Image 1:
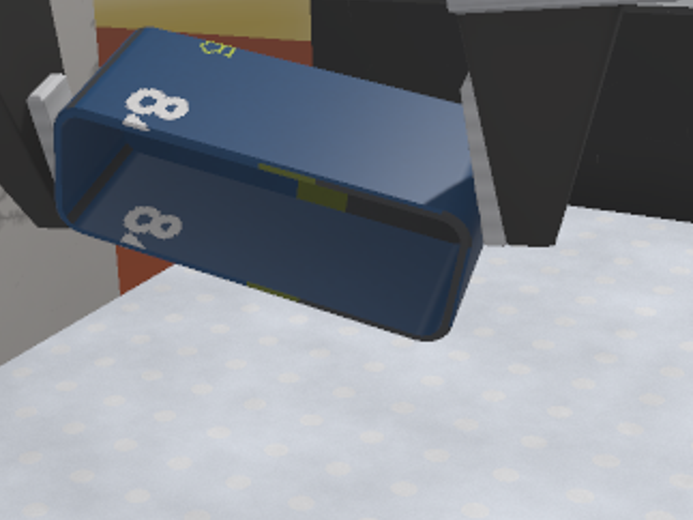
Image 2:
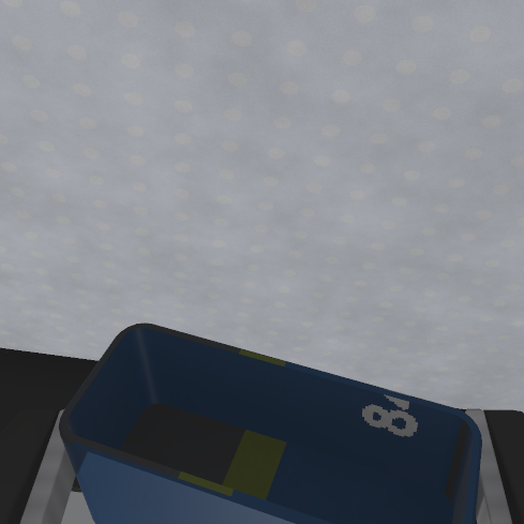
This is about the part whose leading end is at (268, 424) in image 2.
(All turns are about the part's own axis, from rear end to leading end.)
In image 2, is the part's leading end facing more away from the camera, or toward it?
Toward
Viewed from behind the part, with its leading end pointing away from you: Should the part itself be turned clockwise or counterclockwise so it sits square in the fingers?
Clockwise
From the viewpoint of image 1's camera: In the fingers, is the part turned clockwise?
Yes
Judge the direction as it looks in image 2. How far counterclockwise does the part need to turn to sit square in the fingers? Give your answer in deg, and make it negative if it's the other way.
+18
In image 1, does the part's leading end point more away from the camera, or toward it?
Toward
